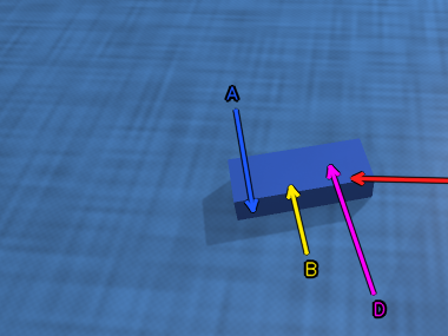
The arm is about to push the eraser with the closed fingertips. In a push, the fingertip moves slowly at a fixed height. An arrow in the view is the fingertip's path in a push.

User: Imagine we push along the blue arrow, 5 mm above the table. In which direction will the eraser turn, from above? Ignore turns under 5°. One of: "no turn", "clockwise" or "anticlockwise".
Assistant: anticlockwise
